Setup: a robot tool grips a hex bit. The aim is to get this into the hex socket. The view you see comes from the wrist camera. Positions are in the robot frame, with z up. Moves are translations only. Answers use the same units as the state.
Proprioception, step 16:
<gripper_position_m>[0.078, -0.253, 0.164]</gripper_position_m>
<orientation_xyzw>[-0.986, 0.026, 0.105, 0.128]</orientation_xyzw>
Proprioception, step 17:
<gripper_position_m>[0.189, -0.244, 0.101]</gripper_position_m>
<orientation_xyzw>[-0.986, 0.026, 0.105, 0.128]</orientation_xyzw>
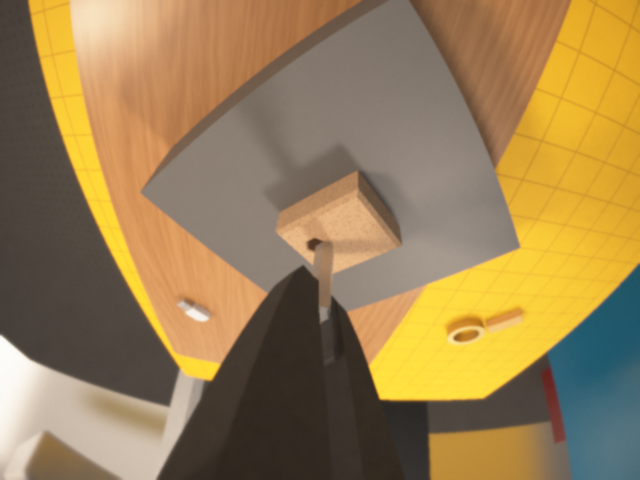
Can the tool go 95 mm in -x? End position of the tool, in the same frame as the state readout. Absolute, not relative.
[0.094, -0.244, 0.101]
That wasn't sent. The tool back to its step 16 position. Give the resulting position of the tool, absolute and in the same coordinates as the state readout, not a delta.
[0.078, -0.253, 0.164]
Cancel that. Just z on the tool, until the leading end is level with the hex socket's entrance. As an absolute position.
[0.189, -0.244, 0.100]
